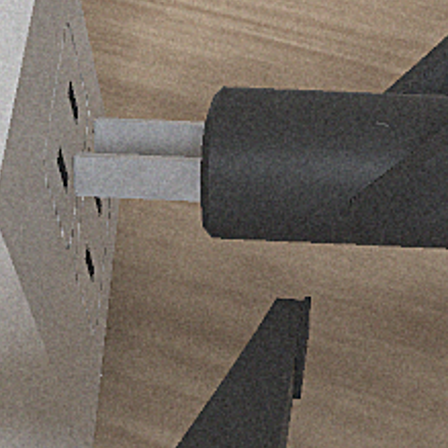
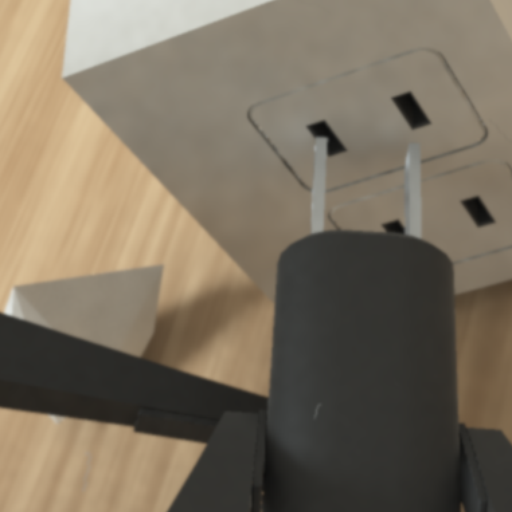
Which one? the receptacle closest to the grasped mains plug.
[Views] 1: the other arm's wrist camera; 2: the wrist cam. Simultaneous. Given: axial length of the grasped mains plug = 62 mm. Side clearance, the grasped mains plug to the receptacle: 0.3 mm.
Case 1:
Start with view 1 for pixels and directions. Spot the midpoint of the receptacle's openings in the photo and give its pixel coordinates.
[68, 135]

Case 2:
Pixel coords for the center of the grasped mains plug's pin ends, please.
[84, 155]

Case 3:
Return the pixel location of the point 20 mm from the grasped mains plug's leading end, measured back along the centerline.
[217, 160]

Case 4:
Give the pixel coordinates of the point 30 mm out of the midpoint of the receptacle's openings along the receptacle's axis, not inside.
[268, 130]

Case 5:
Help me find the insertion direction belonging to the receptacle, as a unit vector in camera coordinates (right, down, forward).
[-1.00, 0.02, -0.03]

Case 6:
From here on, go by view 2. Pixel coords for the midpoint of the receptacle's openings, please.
[368, 124]

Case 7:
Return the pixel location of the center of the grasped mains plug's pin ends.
[366, 152]

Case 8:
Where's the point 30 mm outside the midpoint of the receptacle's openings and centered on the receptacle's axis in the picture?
[384, 311]

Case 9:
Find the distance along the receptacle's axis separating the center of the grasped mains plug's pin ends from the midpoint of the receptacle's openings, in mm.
2.2

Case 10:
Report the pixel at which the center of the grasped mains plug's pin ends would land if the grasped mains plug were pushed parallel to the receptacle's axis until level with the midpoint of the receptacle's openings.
[365, 139]

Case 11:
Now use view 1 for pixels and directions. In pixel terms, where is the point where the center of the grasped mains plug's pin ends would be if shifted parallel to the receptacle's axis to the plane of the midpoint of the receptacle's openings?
[69, 155]

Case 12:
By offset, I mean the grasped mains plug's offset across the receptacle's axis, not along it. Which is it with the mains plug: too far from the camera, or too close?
Too far from the camera, 1.2 mm.

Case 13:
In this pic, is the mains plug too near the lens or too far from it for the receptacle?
Too far

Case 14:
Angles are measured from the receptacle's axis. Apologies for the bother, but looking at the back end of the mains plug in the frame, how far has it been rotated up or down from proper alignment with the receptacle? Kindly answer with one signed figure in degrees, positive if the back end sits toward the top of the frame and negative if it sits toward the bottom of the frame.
-3.7°

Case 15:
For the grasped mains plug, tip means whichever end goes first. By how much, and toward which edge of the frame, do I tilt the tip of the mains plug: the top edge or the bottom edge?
3.7° toward the bottom edge

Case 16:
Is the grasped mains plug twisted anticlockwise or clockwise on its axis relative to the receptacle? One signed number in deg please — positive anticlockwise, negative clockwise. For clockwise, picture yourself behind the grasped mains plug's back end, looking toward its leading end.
-28.0

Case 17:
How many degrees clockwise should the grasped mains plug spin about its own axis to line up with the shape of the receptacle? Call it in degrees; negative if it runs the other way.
-28.0

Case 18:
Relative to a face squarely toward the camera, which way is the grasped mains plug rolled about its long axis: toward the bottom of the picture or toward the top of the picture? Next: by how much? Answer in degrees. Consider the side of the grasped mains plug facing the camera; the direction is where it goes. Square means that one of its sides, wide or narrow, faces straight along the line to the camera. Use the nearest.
26.1° down

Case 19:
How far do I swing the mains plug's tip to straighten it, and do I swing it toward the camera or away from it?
2.9°, toward the camera

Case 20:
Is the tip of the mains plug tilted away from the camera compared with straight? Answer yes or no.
yes

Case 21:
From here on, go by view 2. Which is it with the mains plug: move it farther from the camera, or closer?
Move it closer to the camera, 3.2 mm.

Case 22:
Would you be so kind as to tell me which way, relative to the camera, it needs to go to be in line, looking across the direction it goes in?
Toward the camera
